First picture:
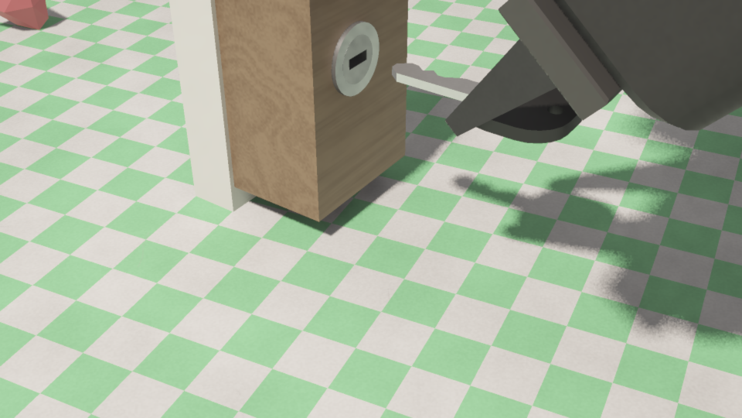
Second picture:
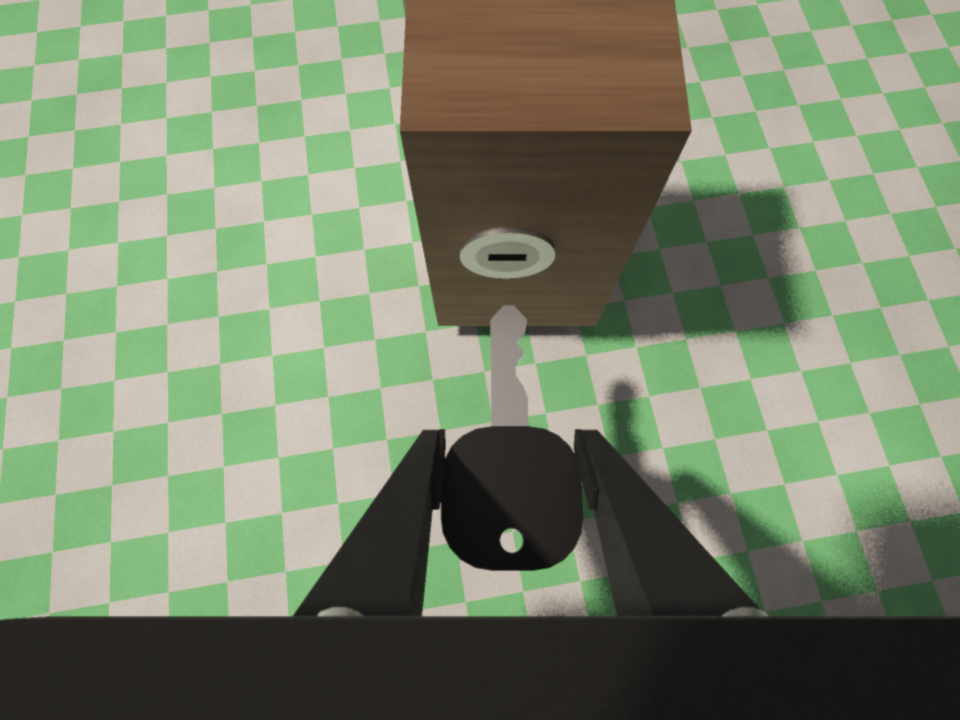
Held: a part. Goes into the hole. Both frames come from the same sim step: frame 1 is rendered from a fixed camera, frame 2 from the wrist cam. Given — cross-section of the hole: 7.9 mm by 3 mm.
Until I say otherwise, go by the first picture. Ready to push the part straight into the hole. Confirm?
Yes. It's lined up and straight, so push it straight in.
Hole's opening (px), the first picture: [357, 59]
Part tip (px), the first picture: [394, 69]
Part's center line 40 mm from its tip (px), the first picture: [538, 111]
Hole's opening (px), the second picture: [507, 257]
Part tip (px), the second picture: [508, 307]
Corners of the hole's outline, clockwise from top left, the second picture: [488, 253], [527, 253], [526, 260], [488, 260]
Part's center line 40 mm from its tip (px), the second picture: [511, 516]
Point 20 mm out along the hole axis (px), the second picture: [508, 349]
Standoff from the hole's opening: 11.3 mm
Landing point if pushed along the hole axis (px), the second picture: [507, 256]
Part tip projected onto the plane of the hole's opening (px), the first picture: [358, 58]
